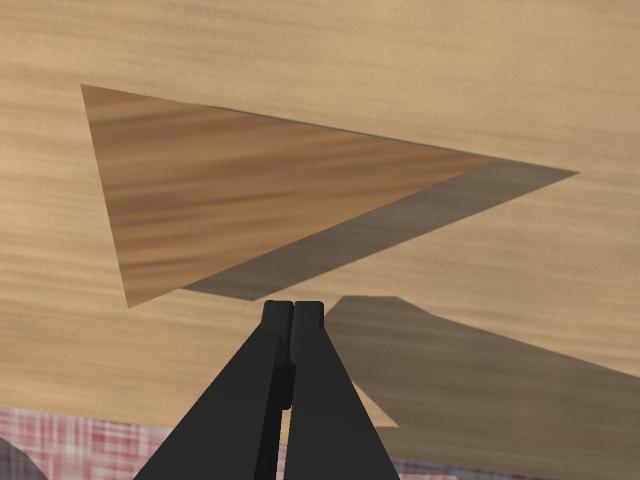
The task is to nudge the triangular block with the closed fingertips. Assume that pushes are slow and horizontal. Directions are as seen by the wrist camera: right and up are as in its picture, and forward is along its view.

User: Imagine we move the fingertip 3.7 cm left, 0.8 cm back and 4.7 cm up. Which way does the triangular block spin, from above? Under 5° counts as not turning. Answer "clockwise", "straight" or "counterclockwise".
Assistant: clockwise
